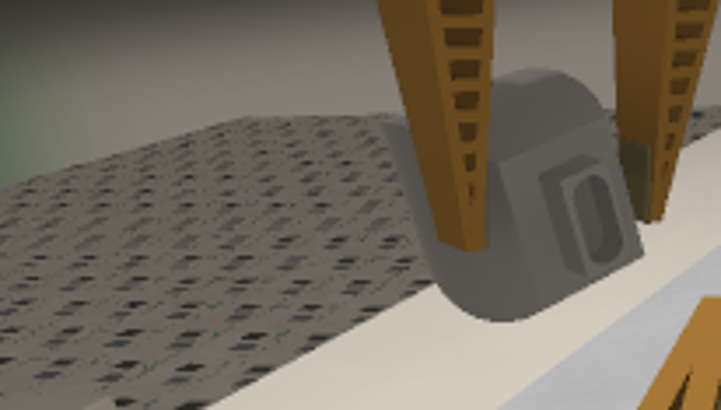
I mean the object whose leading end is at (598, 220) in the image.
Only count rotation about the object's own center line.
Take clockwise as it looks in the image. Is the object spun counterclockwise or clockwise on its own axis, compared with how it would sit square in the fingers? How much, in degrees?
Counterclockwise, 18°

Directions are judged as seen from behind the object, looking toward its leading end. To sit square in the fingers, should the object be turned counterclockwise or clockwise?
Counterclockwise
